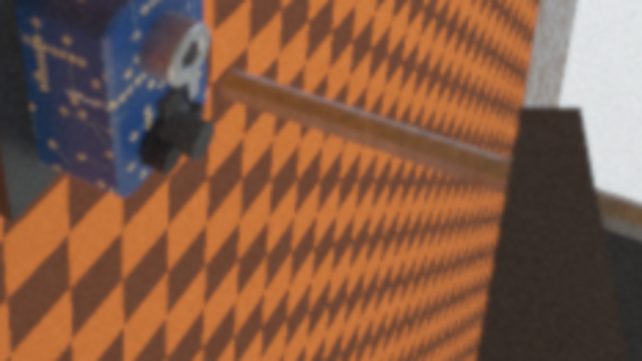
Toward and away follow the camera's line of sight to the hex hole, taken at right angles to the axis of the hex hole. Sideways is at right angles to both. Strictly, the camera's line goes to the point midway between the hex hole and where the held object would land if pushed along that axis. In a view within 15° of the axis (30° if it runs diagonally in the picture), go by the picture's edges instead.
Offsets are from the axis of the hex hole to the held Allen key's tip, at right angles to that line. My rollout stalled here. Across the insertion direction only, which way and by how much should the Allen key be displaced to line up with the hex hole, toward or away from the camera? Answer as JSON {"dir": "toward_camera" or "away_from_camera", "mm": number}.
{"dir": "away_from_camera", "mm": 7}
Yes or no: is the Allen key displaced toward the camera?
Yes
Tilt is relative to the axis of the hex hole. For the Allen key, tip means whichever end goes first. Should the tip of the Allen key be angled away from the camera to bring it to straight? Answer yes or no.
no
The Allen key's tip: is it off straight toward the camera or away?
Away, by 7°.
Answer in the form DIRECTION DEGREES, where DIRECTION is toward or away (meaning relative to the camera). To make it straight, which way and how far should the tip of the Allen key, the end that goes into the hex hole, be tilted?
toward 7
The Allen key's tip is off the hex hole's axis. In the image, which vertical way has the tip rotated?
Down
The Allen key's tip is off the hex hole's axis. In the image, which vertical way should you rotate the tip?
Up
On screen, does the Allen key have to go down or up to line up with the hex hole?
Up
